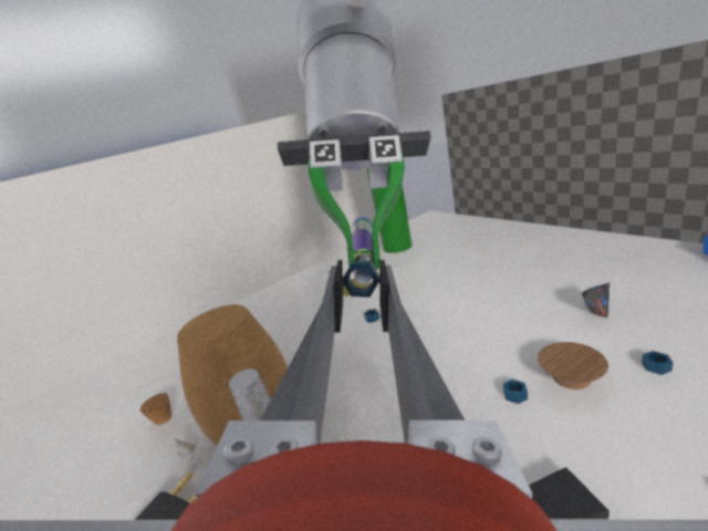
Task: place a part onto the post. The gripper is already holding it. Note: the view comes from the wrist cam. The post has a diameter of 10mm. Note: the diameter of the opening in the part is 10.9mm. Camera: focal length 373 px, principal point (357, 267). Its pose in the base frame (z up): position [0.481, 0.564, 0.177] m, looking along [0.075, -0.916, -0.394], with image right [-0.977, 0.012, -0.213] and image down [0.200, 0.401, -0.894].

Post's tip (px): (363, 275)
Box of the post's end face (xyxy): [353, 267, 372, 284]
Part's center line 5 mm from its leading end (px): (361, 279)
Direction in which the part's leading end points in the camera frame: [0.08, -0.19, 0.98]
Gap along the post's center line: 7.5 mm
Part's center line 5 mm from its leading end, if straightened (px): (361, 280)
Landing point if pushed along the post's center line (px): (361, 271)

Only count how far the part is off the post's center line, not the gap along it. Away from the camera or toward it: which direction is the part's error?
Toward the camera.

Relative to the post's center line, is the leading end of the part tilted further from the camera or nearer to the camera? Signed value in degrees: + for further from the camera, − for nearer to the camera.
8

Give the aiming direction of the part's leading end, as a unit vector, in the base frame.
[-0.04, -0.97, -0.23]

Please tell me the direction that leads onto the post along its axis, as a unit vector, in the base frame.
[0.00, -1.00, -0.09]

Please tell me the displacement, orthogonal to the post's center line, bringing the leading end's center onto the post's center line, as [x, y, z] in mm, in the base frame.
[-0.2, 0.2, -2.3]
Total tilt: 9°
